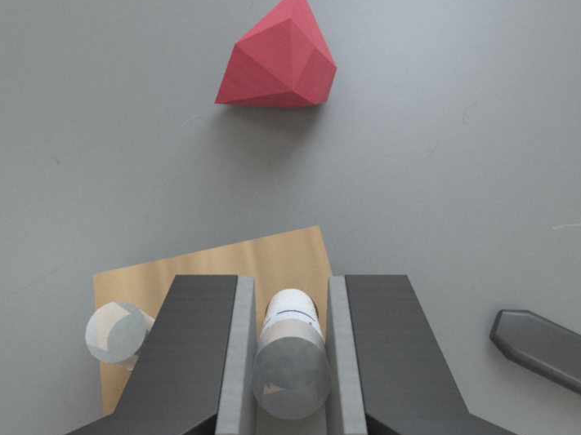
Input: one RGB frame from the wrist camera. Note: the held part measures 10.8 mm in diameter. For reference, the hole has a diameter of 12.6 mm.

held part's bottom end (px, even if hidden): (291, 312)
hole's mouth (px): (291, 316)
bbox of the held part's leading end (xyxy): [270, 290, 312, 333]
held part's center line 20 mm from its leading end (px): (291, 330)
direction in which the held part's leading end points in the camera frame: [0.00, 0.08, 1.00]
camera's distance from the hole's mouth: 12.5 cm
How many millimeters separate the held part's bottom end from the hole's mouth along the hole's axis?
Unclear from nearly end-on: probably 1 to 15 mm. A look from the side would help.
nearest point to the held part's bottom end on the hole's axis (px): (292, 313)
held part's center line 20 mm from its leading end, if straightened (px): (292, 292)
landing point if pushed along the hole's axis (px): (291, 315)
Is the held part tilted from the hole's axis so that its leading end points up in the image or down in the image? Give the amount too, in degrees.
20 deg up
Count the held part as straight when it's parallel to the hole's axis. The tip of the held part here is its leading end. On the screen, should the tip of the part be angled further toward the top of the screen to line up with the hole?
No
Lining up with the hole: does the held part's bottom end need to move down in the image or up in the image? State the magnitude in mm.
0.4 mm down
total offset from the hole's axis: 0.4 mm
